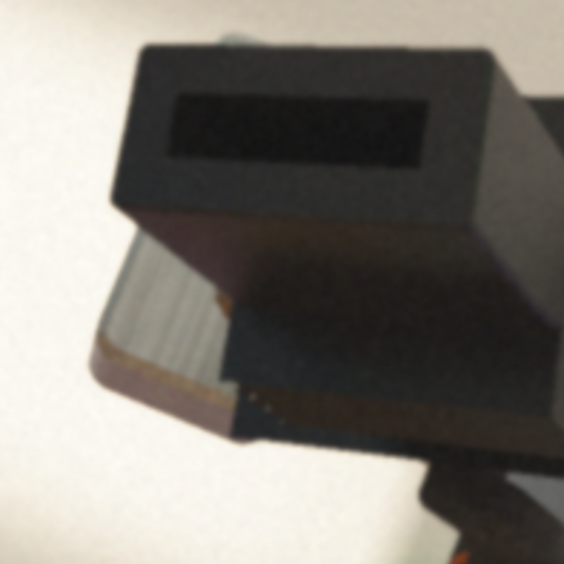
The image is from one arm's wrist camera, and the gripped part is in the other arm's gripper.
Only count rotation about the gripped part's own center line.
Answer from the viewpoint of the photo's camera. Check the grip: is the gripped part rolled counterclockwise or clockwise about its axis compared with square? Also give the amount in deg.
counterclockwise, 13°
